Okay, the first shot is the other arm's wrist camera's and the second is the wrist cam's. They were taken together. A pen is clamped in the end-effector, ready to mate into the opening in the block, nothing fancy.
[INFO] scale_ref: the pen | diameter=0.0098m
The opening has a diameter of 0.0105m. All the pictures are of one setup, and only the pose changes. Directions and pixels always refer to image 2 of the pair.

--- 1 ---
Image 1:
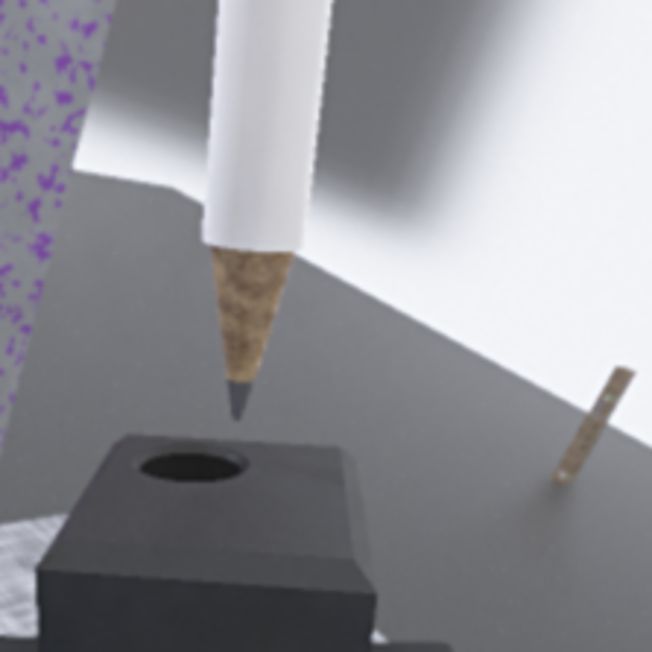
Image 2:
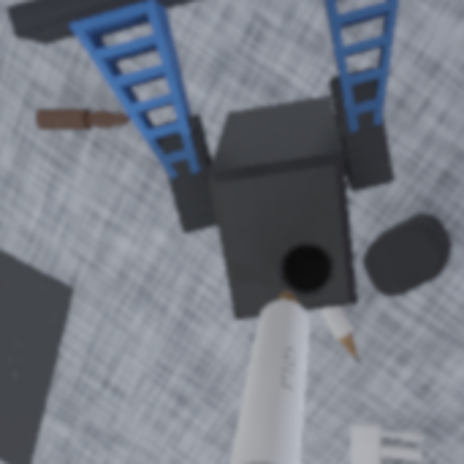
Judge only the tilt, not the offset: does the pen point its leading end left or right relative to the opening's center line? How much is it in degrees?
3° right
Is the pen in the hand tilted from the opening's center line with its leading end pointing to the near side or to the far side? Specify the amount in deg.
0°
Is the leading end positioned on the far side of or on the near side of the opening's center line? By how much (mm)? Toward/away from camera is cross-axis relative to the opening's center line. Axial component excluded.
3 mm to the far side
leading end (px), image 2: (288, 291)
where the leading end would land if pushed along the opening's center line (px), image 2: (288, 284)

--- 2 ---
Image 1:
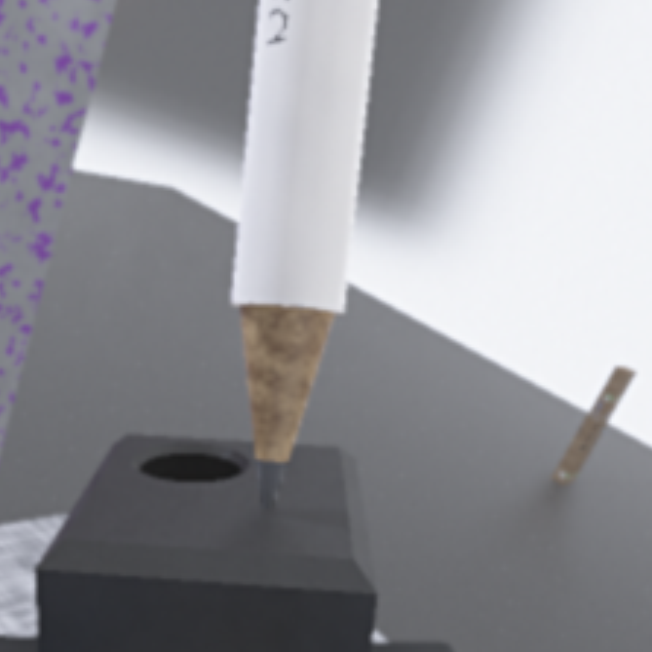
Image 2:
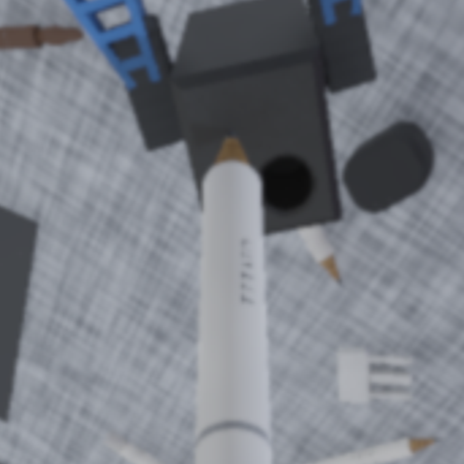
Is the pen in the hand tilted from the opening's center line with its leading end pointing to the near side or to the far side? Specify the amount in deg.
14° to the near side
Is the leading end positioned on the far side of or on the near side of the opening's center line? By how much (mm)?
11 mm to the near side
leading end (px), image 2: (231, 132)
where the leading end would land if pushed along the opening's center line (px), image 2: (231, 132)

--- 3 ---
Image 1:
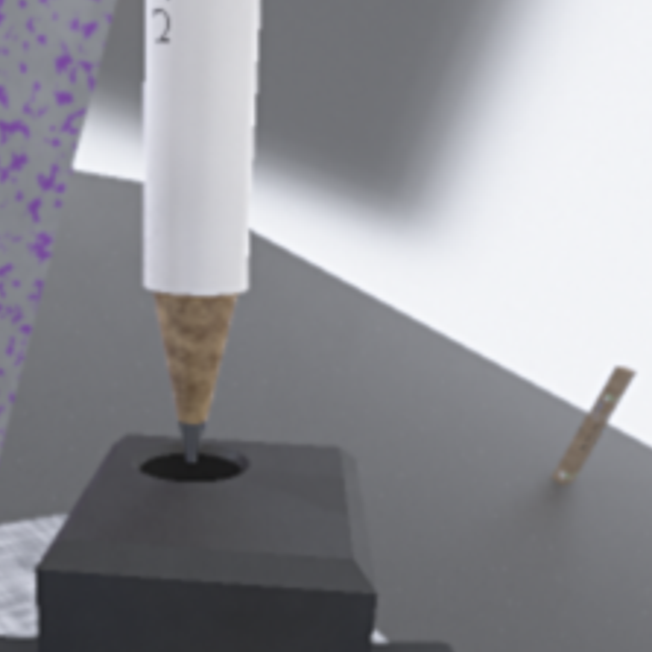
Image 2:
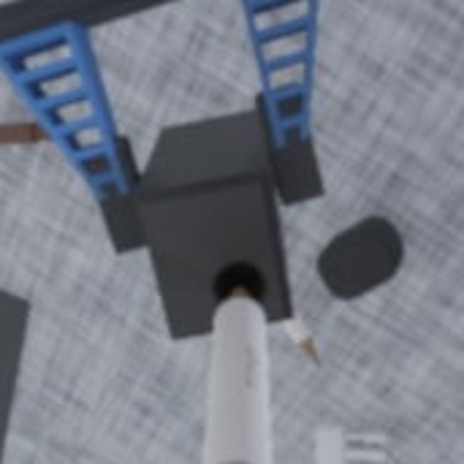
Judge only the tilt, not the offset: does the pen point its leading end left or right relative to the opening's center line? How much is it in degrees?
0°
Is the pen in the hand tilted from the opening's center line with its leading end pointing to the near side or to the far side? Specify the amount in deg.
0°
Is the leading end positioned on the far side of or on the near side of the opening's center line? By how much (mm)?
0 mm
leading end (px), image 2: (240, 288)
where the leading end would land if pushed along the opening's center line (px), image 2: (240, 288)

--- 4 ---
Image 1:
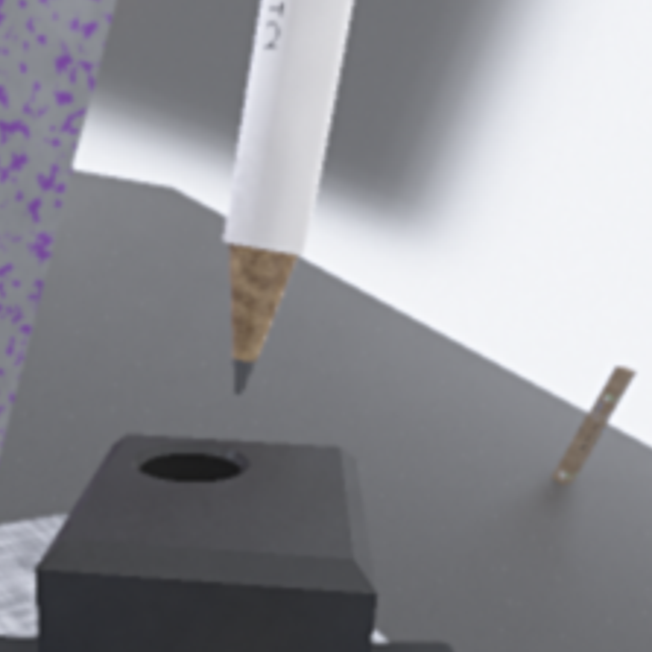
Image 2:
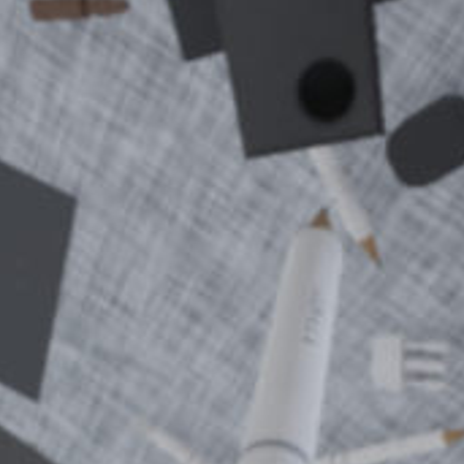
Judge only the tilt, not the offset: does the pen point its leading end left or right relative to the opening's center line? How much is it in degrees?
7° right
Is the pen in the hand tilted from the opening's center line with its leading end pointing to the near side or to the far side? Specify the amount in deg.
6° to the near side
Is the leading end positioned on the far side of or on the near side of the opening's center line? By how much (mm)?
21 mm to the far side
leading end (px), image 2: (324, 208)
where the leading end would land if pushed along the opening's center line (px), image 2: (323, 205)
